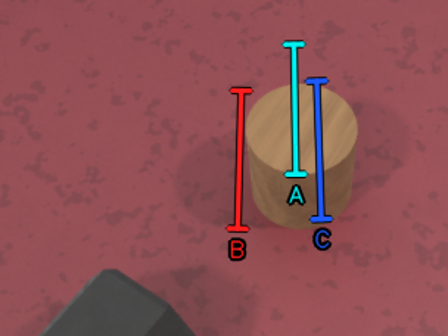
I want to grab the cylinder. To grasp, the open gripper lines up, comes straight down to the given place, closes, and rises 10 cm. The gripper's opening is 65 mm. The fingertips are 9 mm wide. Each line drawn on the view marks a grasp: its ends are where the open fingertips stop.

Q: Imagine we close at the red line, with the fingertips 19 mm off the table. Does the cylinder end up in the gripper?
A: No
